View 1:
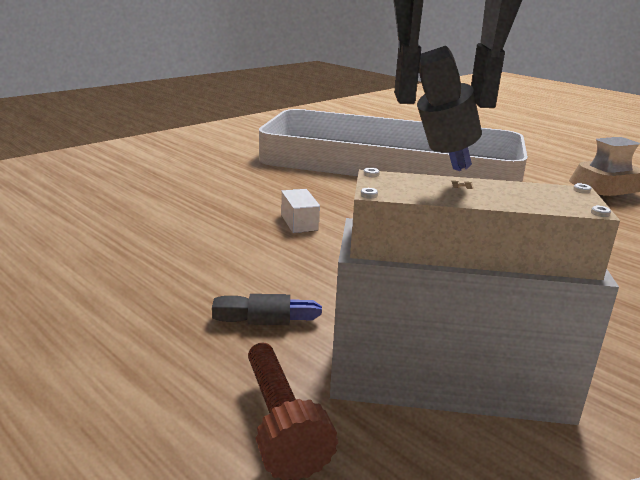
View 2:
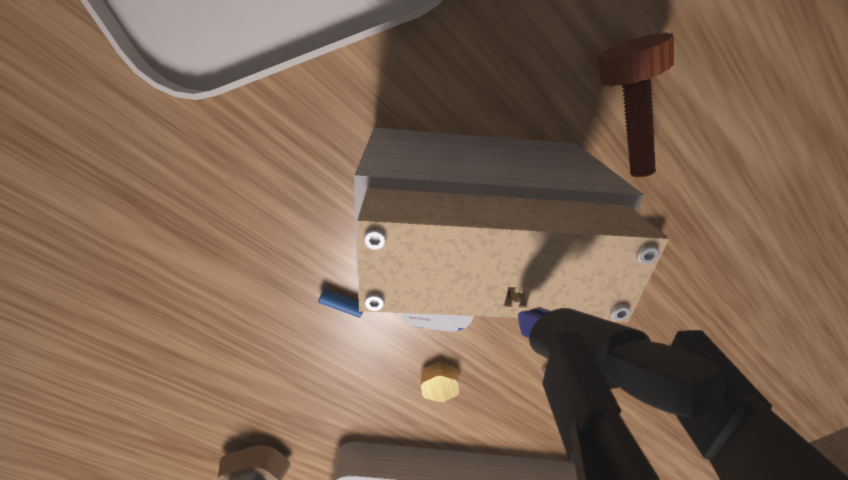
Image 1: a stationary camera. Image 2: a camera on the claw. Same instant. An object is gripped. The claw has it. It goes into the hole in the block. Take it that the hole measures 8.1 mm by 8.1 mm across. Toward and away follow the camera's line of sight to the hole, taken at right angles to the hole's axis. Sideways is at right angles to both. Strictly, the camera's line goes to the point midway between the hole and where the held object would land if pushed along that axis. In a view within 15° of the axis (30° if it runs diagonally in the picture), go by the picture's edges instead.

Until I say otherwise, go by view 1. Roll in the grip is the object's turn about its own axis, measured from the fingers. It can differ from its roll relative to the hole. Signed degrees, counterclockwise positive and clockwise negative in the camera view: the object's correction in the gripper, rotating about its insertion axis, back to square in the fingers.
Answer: -5°
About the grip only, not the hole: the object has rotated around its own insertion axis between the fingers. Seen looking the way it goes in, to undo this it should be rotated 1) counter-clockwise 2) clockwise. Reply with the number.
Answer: 2
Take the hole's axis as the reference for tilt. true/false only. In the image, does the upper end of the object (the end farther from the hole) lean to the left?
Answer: true
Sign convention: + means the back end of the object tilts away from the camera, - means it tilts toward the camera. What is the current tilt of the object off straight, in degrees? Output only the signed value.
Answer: -30
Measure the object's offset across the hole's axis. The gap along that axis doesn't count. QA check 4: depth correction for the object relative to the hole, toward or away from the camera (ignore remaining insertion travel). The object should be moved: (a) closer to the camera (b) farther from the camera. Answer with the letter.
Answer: a
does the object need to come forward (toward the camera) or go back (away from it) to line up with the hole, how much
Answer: forward, 3.2 mm
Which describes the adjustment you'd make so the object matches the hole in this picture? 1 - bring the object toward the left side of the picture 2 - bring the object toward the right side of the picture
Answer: 2
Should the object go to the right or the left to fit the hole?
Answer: It should go to the right.
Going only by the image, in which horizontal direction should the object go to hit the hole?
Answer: Rightward
